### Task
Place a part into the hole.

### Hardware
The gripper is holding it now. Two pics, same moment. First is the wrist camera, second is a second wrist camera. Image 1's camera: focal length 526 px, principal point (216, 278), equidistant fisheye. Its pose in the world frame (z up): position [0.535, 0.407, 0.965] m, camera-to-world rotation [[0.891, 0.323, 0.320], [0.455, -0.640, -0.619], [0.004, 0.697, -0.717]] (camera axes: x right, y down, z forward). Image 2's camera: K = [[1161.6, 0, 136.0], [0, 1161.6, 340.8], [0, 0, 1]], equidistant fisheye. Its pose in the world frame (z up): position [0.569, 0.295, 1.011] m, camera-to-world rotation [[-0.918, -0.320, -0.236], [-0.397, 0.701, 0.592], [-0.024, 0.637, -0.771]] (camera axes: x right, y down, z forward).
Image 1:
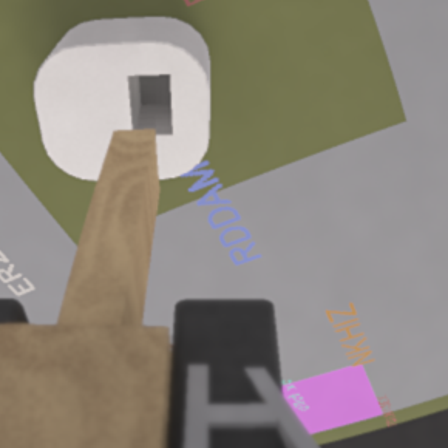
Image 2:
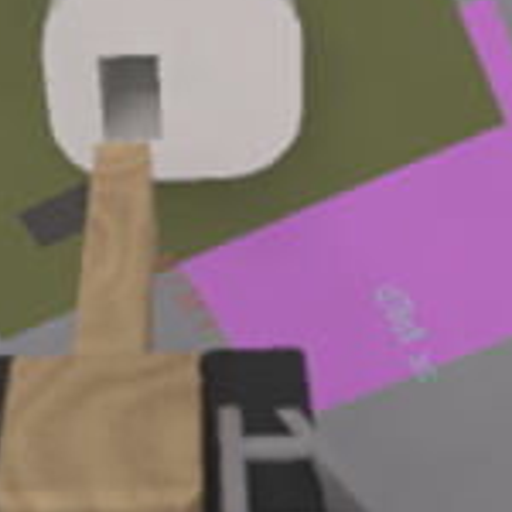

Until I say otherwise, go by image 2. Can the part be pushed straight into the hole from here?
Yes. It's lined up and straight, so guide it straight in.
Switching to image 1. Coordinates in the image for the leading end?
(137, 161)
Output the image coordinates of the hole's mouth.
(150, 105)
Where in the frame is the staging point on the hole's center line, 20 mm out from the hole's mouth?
(138, 160)
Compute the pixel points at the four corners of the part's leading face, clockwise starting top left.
(113, 130), (155, 129), (159, 190), (121, 191)
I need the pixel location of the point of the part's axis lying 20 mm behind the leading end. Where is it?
(119, 244)
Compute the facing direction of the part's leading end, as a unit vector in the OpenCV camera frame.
[0.00, -0.70, 0.72]
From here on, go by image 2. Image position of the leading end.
(125, 184)
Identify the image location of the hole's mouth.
(130, 98)
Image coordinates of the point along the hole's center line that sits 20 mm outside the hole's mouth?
(125, 176)
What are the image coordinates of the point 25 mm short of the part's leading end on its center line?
(118, 315)
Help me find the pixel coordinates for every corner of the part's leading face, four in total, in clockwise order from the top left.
(94, 143), (150, 141), (155, 223), (102, 225)
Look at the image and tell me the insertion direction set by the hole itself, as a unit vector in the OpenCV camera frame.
[0.02, -0.64, 0.77]
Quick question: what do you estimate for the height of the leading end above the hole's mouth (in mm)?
21.1
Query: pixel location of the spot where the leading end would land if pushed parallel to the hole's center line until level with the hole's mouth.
(130, 101)
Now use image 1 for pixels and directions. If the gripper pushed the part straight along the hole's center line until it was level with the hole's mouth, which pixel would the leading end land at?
(150, 104)
